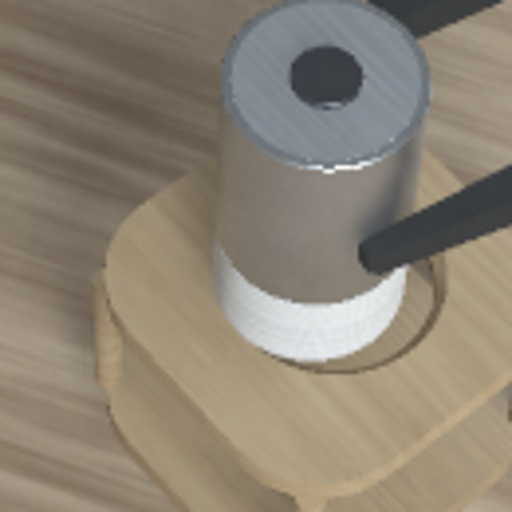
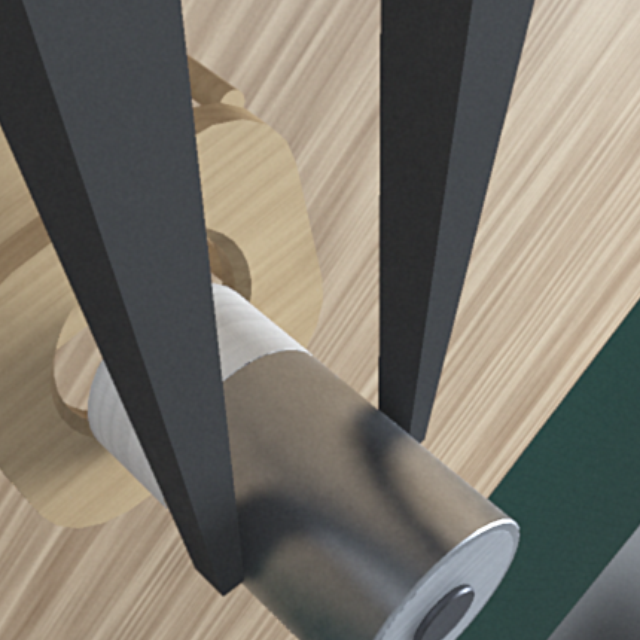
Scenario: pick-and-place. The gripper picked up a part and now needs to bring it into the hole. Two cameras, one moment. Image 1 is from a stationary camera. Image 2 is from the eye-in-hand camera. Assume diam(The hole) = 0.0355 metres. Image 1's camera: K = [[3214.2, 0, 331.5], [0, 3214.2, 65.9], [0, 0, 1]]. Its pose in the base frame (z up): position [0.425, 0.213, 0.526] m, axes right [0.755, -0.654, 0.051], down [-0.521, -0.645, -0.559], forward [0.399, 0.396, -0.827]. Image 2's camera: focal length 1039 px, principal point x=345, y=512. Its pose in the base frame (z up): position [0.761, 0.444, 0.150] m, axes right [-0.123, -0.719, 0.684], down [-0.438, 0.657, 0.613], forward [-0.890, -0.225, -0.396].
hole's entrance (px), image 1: x=333, y=274
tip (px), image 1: x=308, y=277
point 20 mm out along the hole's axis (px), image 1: x=340, y=213
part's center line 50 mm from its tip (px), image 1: x=322, y=118
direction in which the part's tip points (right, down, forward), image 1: [-0.05, 0.56, 0.83]
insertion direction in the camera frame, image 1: [-0.05, 0.56, 0.83]
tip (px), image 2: x=171, y=370
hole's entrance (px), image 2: x=157, y=338
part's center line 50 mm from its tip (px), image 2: x=385, y=564
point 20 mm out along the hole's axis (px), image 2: x=237, y=410
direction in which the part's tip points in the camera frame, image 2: [-0.68, -0.61, 0.40]
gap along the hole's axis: 3 mm
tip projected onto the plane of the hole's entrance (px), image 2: x=160, y=360
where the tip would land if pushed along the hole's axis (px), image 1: x=307, y=285

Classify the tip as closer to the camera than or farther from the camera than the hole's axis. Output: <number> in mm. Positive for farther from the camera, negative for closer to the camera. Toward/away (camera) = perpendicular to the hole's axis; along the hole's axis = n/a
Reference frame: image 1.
-3

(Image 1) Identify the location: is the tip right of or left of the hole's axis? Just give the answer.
left
